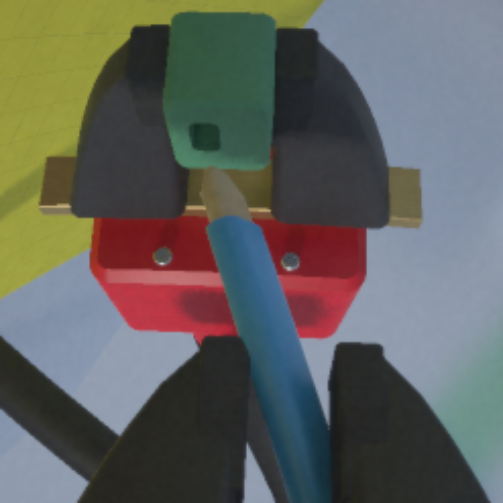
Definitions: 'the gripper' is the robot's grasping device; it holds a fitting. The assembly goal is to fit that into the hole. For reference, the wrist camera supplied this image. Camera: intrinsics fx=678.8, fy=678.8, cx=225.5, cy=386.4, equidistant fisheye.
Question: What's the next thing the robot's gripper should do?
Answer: Tilt the fitting's tail end 19.1 deg left and 7.6 deg to the far side, pivoting on its leading end. Twist it 30.4 deg clockwise, as seen from its tail end. Shift the fitting 2 mm left. Then slide it straight in.

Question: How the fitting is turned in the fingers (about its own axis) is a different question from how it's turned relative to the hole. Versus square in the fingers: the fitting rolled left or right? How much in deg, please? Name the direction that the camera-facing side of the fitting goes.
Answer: left, 31.5 deg

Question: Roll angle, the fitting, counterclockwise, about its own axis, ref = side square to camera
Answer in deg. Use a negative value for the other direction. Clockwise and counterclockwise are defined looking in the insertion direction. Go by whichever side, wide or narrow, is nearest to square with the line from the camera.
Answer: 25.0
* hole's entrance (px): (205, 137)
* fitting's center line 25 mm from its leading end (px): (254, 291)
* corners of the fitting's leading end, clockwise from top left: (202, 170), (211, 164), (227, 172), (218, 178)
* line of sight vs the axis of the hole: 64.6 deg
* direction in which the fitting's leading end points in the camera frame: [-0.29, -0.94, 0.18]
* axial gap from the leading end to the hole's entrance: 7 mm
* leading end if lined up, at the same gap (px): (202, 171)
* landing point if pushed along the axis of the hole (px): (216, 137)
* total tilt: 20.5 deg
